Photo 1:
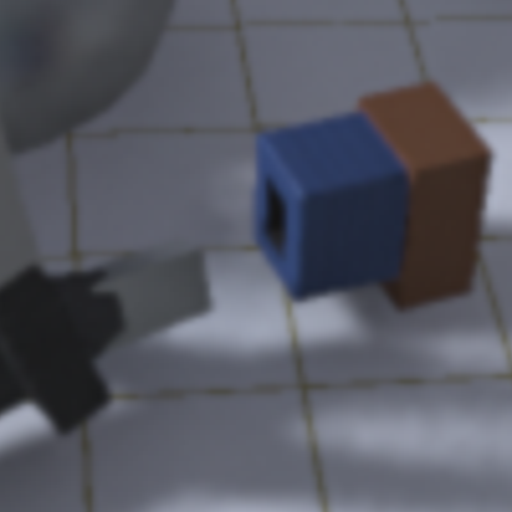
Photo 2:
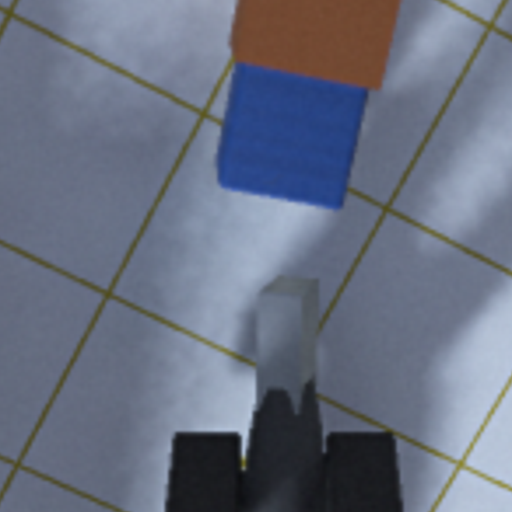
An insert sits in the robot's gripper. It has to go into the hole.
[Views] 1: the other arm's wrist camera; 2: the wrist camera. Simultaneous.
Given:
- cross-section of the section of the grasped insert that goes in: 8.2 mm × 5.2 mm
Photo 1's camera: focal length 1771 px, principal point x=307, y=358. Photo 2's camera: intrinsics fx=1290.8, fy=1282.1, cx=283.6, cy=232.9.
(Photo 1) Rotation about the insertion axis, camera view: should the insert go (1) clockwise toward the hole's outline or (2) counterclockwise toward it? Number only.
1
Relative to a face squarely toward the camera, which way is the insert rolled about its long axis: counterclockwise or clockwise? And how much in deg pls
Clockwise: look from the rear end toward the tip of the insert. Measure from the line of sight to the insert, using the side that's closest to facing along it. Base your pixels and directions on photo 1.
Unclear from this view: probably between 47 degrees clockwise and 12 degrees clockwise. I'd look again from closer, or from another side.
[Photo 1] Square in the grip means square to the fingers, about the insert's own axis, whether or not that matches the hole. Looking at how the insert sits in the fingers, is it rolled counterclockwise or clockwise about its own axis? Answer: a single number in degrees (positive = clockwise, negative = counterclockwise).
-16
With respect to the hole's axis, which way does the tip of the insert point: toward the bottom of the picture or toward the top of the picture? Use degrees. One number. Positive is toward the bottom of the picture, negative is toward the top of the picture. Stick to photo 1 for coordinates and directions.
-6
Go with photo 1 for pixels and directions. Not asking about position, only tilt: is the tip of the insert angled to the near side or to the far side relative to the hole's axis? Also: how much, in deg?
9 degrees to the far side
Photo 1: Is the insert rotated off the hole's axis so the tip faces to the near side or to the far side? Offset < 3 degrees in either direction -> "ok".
far side
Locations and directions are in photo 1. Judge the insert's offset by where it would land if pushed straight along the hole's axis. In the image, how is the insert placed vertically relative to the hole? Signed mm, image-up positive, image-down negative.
-4.0 mm
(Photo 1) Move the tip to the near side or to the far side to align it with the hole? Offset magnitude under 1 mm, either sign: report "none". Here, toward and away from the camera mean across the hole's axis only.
far side
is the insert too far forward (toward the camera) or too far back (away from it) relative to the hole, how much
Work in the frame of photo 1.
too far forward, 2.1 mm
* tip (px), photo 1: x=197, y=273
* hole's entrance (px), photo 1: x=275, y=219
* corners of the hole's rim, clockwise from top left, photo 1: x=266, y=174, x=287, y=204, x=284, y=264, x=264, y=233
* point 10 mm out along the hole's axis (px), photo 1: x=197, y=238
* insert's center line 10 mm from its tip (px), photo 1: x=122, y=301
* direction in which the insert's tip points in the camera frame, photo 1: [0.82, -0.34, 0.45]
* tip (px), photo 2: x=289, y=284
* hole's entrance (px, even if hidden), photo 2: x=275, y=185
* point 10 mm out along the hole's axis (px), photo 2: x=258, y=268
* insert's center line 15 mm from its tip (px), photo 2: x=286, y=405
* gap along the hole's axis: 11.7 mm
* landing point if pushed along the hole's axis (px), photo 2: x=310, y=189
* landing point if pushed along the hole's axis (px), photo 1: x=289, y=250
